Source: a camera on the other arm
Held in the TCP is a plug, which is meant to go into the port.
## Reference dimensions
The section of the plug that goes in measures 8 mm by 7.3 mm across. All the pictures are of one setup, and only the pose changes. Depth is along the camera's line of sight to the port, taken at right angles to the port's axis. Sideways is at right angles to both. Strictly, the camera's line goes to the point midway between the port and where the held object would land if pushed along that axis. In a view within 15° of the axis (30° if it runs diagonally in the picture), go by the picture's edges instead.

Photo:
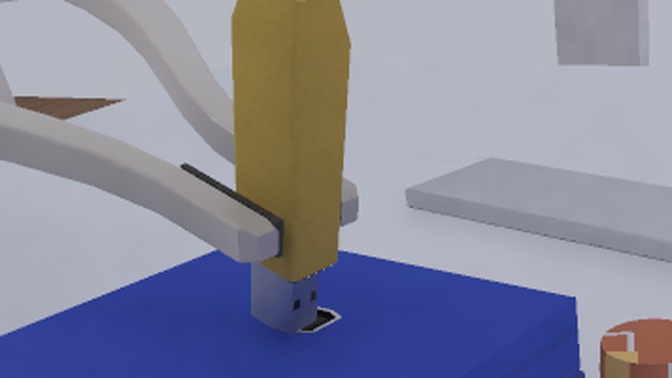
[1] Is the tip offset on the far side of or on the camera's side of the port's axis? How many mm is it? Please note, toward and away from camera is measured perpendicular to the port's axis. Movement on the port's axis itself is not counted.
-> Camera's side, 2.3 mm
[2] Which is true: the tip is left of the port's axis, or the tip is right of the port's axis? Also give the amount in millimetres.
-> Left, 3.2 mm
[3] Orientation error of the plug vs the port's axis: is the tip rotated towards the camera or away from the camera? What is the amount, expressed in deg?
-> Away, 17°
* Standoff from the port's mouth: 2.1 mm

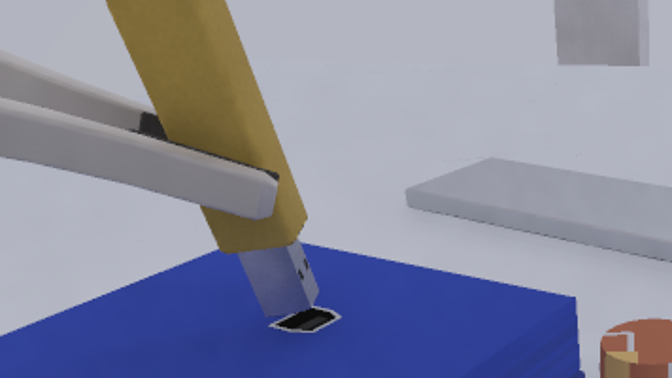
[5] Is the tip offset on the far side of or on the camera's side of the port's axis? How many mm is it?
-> Camera's side, 2.1 mm
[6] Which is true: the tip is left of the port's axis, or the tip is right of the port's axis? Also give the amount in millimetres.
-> Left, 1.5 mm
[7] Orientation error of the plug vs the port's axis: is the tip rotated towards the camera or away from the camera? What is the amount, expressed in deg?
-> Away, 4°
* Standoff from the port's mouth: 4.2 mm

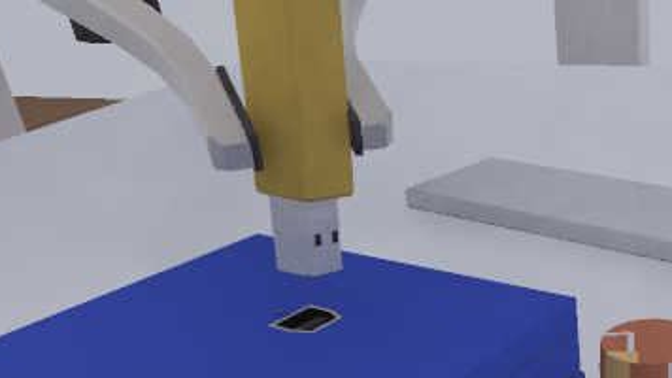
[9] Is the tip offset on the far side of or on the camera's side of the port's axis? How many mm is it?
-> Camera's side, 2.9 mm
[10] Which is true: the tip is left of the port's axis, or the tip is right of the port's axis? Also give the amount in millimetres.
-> Right, 2.6 mm
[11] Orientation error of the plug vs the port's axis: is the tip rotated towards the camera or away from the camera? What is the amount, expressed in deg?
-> Towards, 6°
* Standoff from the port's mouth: 9.5 mm

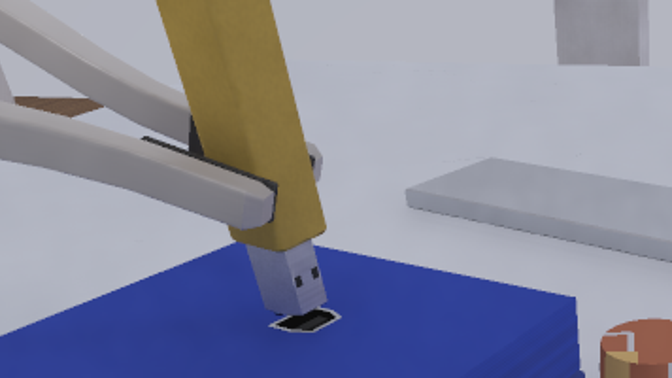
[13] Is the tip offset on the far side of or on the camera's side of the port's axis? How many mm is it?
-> Camera's side, 1.4 mm
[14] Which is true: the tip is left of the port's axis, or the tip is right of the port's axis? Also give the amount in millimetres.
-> Left, 0.8 mm
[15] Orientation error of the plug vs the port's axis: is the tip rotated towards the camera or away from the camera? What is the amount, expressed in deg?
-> Away, 3°
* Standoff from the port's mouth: 3.5 mm

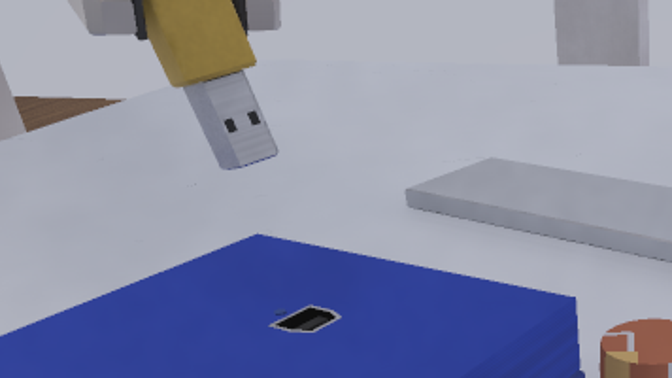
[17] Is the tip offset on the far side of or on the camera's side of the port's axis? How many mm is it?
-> Camera's side, 2.8 mm
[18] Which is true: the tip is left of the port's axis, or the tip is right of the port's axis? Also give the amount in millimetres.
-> Left, 2.3 mm
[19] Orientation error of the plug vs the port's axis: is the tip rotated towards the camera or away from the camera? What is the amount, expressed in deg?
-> Towards, 8°
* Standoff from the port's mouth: 27.4 mm
